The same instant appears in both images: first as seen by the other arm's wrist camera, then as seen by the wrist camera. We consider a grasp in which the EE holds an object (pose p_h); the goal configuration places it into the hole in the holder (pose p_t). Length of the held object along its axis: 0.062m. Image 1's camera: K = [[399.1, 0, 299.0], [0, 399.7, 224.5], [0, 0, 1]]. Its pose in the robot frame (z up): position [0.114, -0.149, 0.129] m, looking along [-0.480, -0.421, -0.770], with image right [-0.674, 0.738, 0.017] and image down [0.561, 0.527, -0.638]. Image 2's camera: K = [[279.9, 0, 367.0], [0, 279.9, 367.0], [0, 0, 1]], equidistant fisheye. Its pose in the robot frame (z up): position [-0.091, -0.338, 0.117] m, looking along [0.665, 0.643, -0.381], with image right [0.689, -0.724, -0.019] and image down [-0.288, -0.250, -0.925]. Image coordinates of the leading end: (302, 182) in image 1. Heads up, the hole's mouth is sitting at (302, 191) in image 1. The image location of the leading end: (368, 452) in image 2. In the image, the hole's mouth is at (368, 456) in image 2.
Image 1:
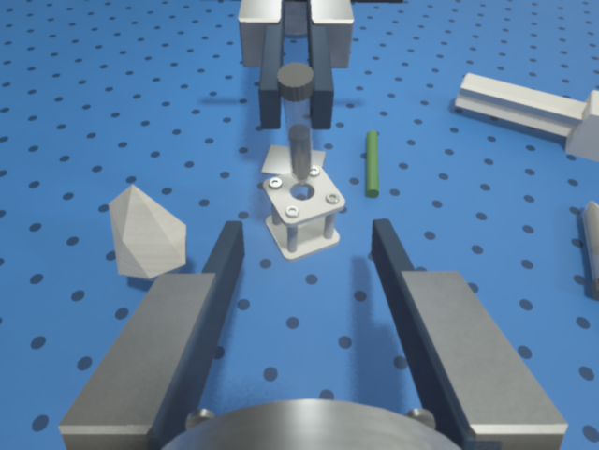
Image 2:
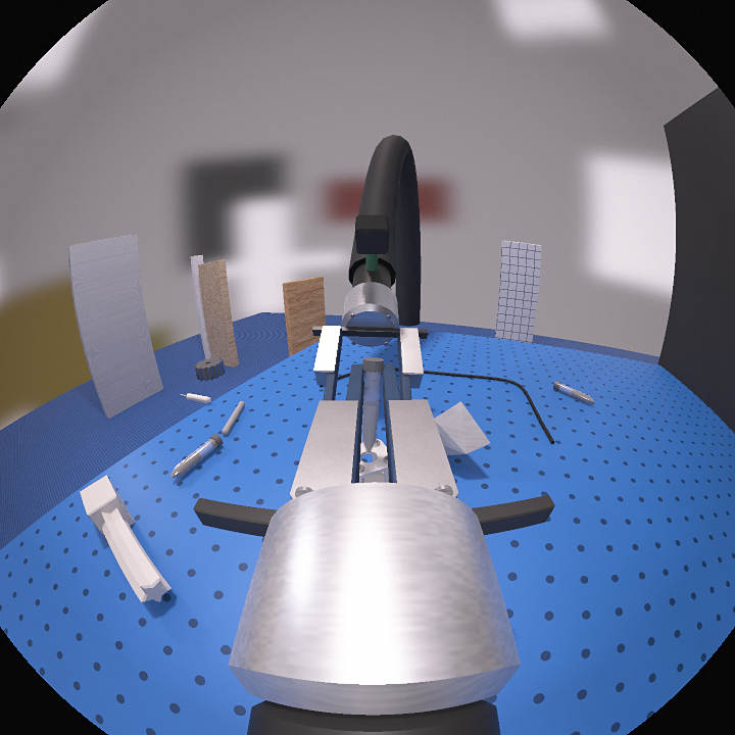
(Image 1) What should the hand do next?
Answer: Tilt the object's top 3° right and 10° away from the camera, pivoting on its leading end. Shift the object 1.2 mm toward the camera. Then guide it straight in.

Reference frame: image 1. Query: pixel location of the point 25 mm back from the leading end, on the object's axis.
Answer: (300, 147)

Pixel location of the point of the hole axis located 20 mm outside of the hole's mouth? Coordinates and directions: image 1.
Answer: (303, 159)

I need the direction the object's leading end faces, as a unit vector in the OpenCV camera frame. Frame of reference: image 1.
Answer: [0.05, 0.49, 0.87]

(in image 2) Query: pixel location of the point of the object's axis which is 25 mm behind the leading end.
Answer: (370, 418)

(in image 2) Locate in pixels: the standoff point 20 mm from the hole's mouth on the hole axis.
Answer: (368, 433)

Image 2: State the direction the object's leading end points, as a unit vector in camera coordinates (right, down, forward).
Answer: [-0.05, 0.98, 0.21]

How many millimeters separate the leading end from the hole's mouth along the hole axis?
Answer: 4.6 mm

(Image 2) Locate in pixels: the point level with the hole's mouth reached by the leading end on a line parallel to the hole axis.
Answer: (368, 457)

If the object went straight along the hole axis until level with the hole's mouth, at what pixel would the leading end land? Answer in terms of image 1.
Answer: (302, 189)

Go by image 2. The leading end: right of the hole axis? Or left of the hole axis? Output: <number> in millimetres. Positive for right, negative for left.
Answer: -0.1

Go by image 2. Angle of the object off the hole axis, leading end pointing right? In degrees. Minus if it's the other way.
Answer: -4

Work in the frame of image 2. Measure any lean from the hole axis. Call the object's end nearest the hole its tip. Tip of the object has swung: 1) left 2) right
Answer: 1
